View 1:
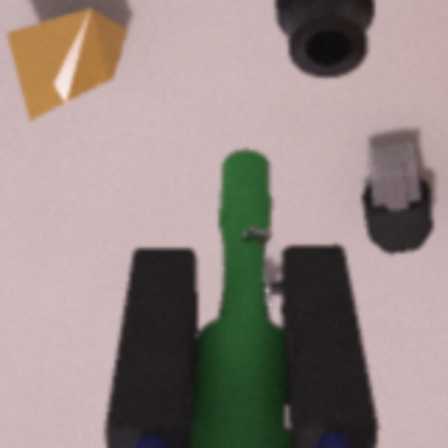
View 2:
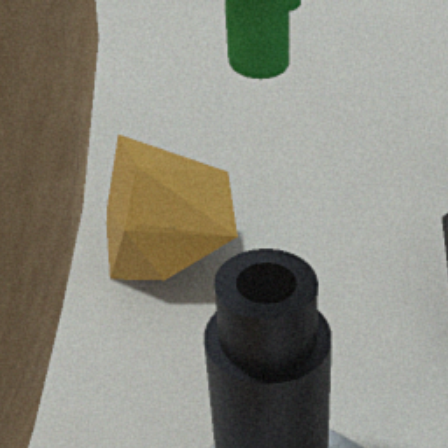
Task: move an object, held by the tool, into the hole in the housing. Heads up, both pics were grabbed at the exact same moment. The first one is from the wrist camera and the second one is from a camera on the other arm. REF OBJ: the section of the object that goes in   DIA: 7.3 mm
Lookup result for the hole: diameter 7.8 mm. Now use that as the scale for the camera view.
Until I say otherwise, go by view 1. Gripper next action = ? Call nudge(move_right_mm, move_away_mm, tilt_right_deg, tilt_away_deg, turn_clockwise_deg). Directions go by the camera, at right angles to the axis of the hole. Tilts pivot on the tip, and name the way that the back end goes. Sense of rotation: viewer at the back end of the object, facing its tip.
nudge(13.2, -3.2, 0, 0, 0)

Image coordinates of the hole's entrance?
[328, 48]

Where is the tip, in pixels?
[246, 165]

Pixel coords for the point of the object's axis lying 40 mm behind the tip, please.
[240, 399]

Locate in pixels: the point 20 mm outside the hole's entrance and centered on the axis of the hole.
[334, 134]

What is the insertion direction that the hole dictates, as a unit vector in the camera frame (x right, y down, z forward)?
[0.04, -0.63, 0.77]

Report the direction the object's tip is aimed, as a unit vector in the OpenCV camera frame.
[0.03, -0.63, 0.77]

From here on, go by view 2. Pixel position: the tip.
[259, 62]

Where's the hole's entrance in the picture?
[266, 282]

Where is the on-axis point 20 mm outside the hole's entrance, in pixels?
[261, 153]

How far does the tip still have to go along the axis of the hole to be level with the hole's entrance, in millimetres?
23.1 mm

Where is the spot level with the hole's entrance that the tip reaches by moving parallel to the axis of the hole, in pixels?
[264, 214]

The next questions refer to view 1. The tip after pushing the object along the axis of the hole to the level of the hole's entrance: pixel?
[248, 64]
